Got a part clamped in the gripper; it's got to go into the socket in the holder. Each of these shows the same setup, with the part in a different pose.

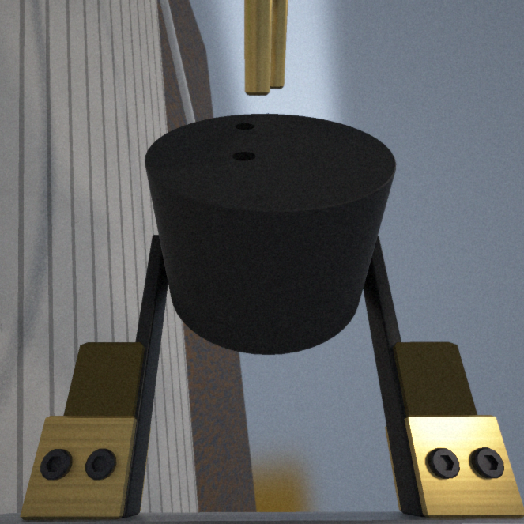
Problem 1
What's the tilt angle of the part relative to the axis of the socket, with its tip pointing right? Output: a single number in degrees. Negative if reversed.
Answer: 0
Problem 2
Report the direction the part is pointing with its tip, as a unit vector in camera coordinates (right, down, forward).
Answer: [-0.01, 0.85, 0.52]
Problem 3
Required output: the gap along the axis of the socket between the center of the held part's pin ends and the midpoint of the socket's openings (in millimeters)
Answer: 11 mm

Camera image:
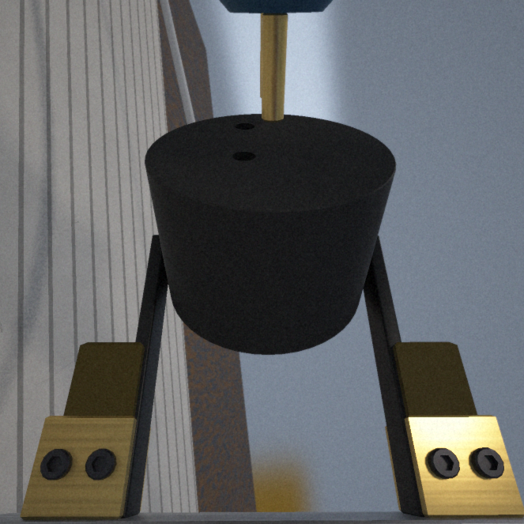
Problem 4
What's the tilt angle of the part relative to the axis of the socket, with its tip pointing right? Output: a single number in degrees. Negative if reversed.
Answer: 1
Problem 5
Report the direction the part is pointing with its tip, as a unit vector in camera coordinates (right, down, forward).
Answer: [0.01, 0.78, 0.62]
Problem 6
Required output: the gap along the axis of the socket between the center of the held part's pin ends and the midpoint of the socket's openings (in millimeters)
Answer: 6 mm

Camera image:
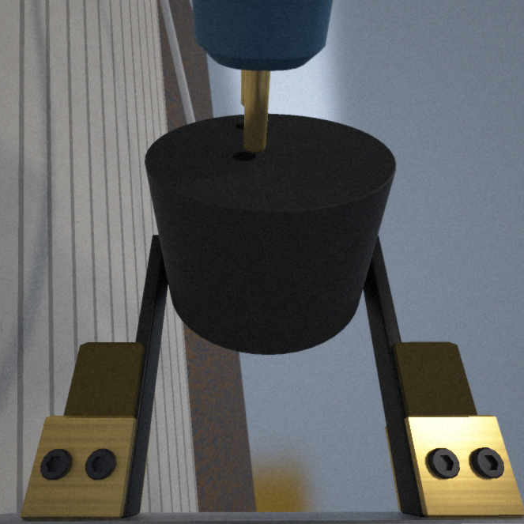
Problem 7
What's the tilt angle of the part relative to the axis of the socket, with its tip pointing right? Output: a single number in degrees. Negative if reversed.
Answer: -2
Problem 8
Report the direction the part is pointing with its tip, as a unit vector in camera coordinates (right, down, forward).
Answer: [-0.03, 0.64, 0.77]
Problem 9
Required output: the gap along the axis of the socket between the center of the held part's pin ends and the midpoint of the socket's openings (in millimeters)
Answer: 4 mm

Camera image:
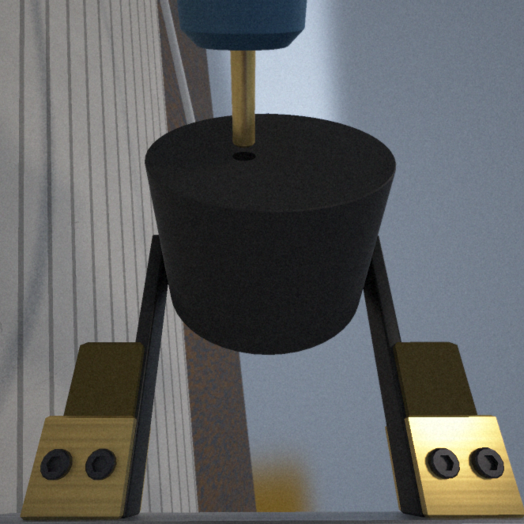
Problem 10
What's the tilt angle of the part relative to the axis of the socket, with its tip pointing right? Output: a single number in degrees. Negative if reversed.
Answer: 0
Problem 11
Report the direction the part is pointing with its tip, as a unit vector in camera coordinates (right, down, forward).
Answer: [0.00, 0.76, 0.66]
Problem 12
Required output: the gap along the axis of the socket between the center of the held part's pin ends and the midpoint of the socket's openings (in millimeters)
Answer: 2 mm
